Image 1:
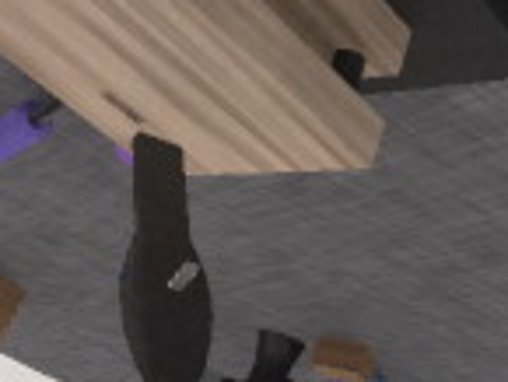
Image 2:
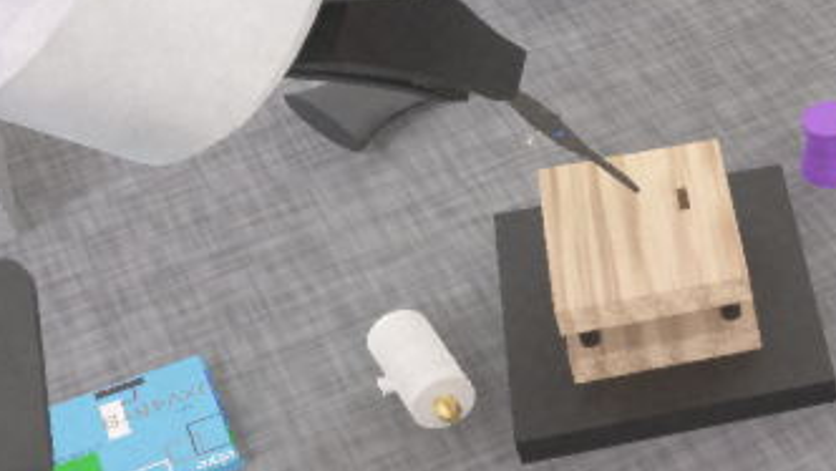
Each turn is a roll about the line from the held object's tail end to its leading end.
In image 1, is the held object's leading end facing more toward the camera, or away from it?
Away
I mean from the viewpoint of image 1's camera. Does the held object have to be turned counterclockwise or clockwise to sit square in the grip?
Counterclockwise
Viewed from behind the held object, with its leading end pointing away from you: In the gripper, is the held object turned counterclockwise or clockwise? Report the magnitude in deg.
Clockwise, 27°
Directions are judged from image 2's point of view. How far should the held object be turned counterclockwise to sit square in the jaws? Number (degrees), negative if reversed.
27
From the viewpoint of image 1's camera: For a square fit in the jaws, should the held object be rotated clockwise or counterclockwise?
Counterclockwise
